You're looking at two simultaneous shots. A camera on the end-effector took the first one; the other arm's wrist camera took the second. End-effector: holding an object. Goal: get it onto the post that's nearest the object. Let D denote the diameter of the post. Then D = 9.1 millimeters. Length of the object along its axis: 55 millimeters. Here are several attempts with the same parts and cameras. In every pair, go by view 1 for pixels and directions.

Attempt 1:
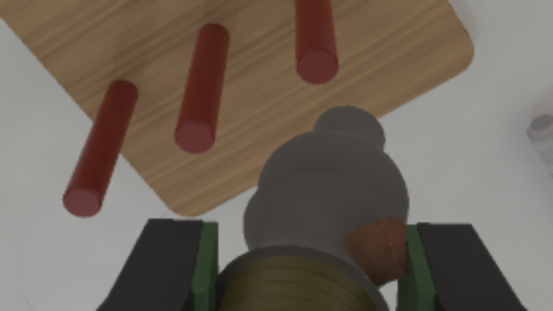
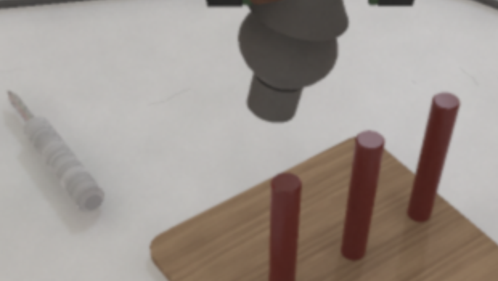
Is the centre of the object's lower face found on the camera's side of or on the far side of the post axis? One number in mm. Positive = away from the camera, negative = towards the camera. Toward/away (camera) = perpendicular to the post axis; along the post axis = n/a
1

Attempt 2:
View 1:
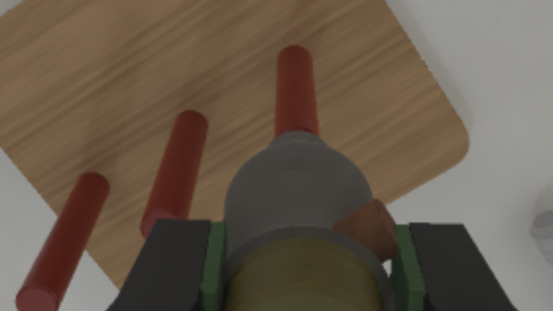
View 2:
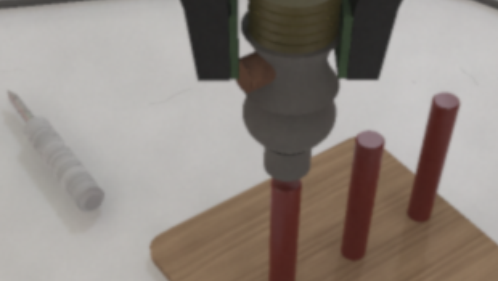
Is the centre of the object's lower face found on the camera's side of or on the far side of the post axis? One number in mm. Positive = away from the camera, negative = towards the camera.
0

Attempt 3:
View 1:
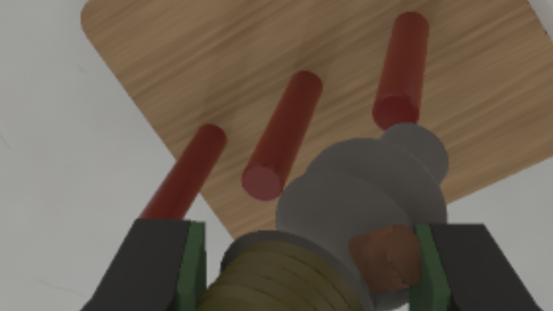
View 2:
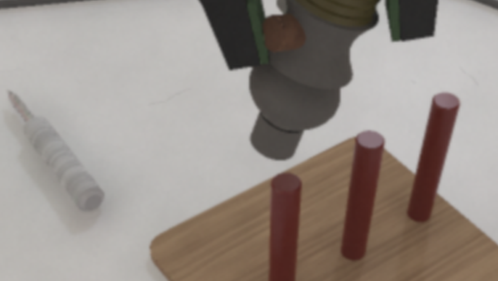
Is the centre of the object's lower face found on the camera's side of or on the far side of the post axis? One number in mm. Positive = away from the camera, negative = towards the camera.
2
